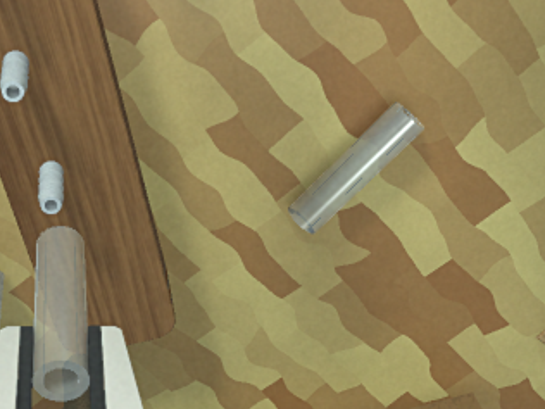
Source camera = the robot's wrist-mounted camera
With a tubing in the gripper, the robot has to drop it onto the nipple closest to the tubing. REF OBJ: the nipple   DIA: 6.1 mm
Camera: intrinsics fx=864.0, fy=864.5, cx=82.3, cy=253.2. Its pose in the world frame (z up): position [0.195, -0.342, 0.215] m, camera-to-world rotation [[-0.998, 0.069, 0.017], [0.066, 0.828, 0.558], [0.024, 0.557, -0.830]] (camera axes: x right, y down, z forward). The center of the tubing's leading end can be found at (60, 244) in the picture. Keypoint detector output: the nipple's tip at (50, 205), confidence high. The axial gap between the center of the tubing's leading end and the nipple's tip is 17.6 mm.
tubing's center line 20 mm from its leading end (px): (60, 304)
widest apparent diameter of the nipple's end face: 20 px
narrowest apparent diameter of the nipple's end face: 17 px
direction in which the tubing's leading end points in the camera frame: [-0.02, -0.60, 0.80]
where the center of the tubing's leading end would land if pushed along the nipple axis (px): (60, 203)
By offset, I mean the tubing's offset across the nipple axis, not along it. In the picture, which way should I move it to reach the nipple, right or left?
left
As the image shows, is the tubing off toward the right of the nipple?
Yes
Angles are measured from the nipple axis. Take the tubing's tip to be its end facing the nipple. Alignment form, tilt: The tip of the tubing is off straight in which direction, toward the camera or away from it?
The tip is off straight by 3° toward the camera.
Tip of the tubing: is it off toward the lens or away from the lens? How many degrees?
Toward the lens, 3°
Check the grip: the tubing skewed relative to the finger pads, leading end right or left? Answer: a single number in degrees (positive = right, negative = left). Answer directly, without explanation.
0
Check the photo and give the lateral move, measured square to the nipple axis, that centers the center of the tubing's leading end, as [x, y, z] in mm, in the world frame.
[2.2, 0.3, 0.0]
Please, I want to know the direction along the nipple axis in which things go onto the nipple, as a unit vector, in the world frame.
[0.00, 0.00, -1.00]
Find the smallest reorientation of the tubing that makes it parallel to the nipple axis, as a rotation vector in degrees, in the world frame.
[3, 0, 0]
